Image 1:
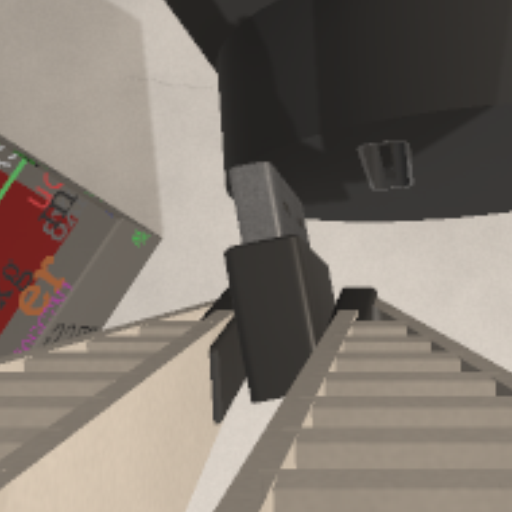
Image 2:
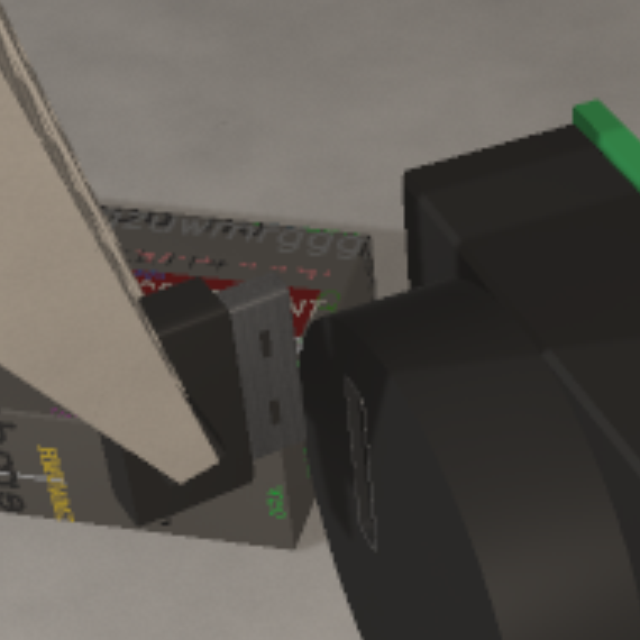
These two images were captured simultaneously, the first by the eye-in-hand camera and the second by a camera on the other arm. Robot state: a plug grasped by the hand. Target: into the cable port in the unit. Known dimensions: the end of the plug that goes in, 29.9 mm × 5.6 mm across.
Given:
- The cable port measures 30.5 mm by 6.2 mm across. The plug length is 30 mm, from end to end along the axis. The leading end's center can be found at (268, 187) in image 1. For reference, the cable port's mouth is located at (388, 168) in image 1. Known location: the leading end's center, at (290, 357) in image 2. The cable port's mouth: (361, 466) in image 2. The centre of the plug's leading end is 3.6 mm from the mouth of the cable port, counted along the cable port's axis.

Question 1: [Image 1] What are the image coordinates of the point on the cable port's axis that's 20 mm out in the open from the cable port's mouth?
(399, 293)
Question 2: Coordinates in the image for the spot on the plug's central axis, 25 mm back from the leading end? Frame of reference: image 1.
(300, 356)
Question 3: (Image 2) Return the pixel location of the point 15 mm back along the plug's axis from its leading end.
(202, 392)
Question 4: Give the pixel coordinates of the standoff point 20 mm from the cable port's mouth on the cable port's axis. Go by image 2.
(237, 507)
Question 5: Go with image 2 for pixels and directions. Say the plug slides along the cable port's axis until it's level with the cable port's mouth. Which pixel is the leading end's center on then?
(312, 351)
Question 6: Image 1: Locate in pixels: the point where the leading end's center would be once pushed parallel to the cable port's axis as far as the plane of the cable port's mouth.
(267, 163)
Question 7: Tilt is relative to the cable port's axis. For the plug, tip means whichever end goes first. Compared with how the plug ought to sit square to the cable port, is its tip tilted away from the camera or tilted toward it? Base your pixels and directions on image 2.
Away from the camera
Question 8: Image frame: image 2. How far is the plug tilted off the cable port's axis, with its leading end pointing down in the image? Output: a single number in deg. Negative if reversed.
-4.0
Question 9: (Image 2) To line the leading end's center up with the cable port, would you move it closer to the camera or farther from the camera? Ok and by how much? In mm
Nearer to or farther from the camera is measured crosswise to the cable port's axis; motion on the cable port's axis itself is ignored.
closer, 6.4 mm
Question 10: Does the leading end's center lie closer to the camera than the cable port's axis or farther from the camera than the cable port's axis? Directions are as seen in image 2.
farther
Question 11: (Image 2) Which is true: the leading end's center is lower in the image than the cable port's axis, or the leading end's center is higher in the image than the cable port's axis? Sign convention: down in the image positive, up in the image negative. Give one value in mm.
-18.9
